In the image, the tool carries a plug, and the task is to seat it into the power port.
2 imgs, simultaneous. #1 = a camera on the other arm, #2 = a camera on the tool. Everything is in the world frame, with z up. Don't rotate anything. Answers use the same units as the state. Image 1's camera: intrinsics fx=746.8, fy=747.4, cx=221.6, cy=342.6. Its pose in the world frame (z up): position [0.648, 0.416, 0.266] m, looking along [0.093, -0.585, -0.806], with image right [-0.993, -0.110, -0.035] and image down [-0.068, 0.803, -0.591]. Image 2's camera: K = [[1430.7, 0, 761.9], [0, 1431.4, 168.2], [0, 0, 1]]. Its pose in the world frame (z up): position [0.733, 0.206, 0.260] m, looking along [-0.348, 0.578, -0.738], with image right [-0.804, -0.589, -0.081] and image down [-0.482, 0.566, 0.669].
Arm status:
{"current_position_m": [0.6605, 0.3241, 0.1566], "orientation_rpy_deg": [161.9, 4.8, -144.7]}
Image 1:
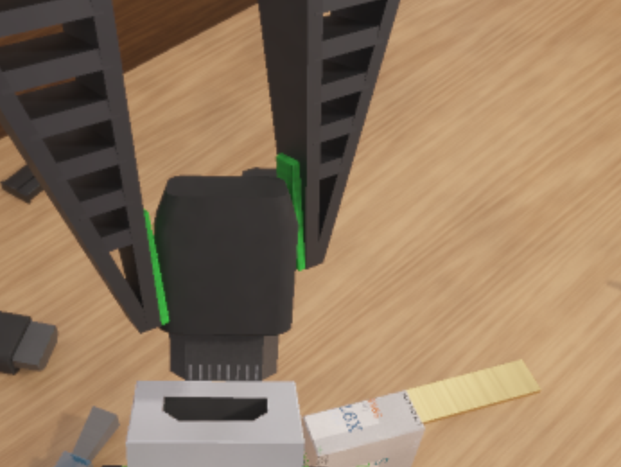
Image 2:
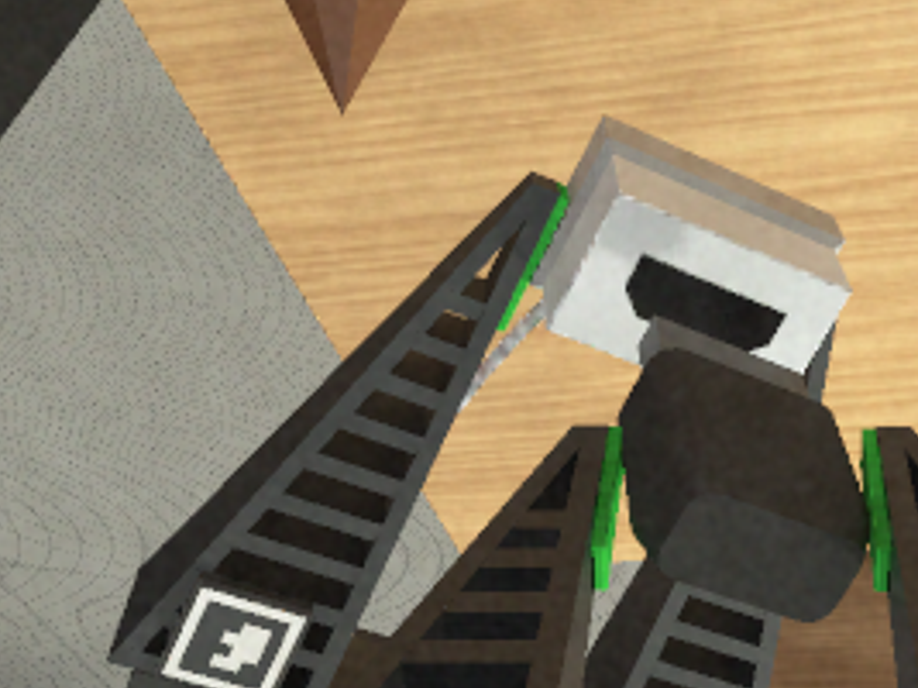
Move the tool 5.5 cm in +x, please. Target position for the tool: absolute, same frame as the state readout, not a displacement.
[0.7155, 0.3241, 0.1566]
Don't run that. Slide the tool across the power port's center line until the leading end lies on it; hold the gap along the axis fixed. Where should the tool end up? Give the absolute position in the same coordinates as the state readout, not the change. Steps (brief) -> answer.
Now at [0.6605, 0.3241, 0.1566]
Move by [0.0018, -0.0017, -0.0007]
x: 0.6605 + 0.0018 = 0.6623
y: 0.3241 - 0.0017 = 0.3224
z: 0.1566 - 0.0007 = 0.1559
=> [0.6623, 0.3224, 0.1559]
